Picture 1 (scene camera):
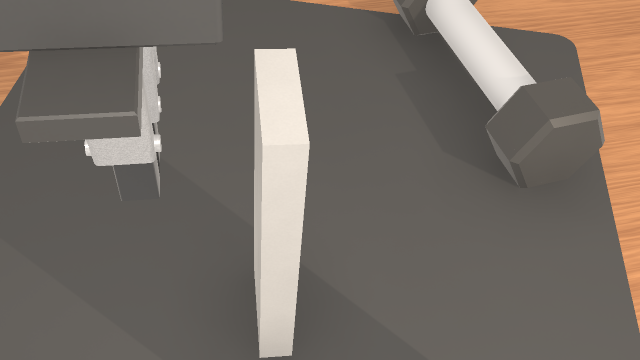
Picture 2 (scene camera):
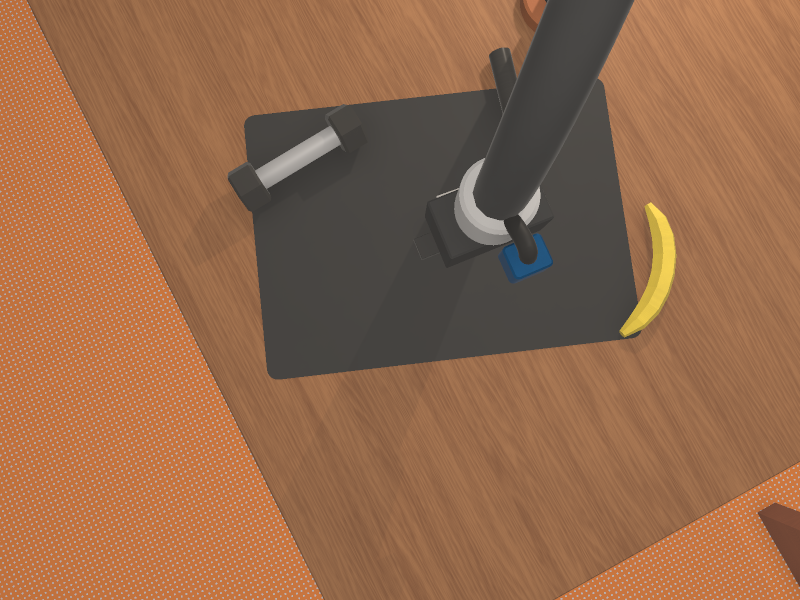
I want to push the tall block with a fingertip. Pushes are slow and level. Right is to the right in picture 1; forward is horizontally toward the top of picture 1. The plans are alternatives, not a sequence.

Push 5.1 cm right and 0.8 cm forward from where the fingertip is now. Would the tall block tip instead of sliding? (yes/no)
yes

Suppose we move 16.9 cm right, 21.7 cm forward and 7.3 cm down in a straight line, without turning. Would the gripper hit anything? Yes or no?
Yes

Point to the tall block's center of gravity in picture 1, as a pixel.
(275, 221)

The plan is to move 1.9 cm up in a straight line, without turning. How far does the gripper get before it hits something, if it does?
All the way

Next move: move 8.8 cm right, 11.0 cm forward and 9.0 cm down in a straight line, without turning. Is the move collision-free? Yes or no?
No

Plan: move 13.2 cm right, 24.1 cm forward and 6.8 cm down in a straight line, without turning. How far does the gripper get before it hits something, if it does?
About 4.8 cm
